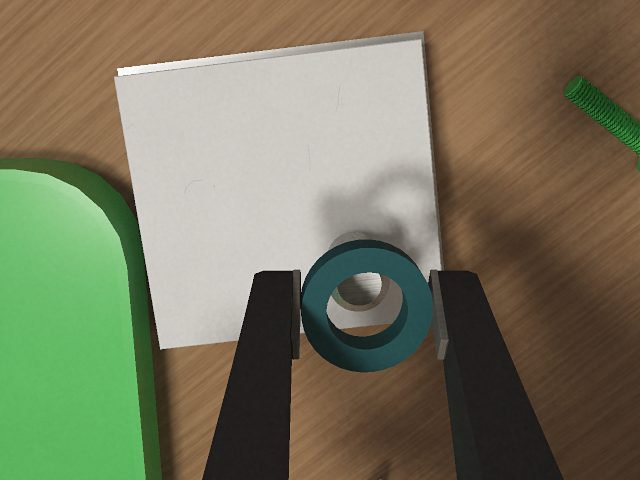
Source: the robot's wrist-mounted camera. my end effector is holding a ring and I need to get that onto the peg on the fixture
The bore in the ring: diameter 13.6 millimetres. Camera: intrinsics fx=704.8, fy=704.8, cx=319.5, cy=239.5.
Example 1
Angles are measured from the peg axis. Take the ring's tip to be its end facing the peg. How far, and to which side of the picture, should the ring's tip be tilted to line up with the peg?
3° to the right

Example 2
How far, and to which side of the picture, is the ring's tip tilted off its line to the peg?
3° to the left

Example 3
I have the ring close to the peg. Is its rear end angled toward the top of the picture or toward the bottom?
Bottom

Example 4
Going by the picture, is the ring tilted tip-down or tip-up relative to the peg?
tip-up

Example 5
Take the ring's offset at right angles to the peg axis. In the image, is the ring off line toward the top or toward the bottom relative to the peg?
Toward the top

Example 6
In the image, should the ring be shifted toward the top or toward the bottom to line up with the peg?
Toward the bottom

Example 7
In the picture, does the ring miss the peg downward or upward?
It misses upward in the picture.
